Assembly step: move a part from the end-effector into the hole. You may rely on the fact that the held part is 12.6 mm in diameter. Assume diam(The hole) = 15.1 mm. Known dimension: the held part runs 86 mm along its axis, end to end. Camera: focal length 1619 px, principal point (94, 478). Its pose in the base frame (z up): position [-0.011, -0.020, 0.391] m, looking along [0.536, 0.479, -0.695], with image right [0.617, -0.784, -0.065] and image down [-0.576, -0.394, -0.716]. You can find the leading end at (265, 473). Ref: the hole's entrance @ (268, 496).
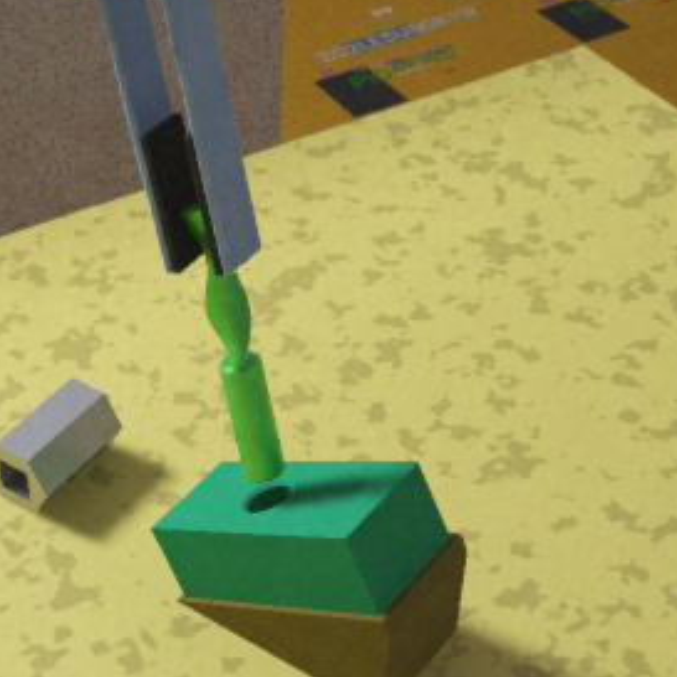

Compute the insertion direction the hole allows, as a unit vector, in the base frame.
[-0.01, -0.49, -0.87]
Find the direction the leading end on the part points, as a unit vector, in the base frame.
[-0.08, -0.30, -0.95]
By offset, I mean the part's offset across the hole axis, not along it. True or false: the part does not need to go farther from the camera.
False
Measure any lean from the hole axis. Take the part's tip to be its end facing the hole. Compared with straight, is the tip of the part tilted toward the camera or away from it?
The tip is tilted 6° away from the camera.
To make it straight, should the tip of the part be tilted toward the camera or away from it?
The tip should be tilted 6° toward the camera.
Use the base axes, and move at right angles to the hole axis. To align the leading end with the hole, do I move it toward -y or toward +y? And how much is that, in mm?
+y, 3.9 mm
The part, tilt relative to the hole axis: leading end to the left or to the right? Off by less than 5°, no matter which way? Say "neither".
left
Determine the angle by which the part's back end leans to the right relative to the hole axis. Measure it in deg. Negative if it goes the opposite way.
11
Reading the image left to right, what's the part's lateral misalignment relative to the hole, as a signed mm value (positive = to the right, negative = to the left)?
+2.3 mm
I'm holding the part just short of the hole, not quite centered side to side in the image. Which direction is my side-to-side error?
Rightward.
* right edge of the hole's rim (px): (290, 485)
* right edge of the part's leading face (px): (281, 468)
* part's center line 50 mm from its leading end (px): (231, 324)
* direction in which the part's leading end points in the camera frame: [0.25, 0.85, 0.47]
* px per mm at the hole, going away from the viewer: 1.4
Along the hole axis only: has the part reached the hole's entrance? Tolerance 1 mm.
no
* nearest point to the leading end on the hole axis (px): (256, 471)
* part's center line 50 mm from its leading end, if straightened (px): (197, 329)
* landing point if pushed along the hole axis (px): (277, 498)
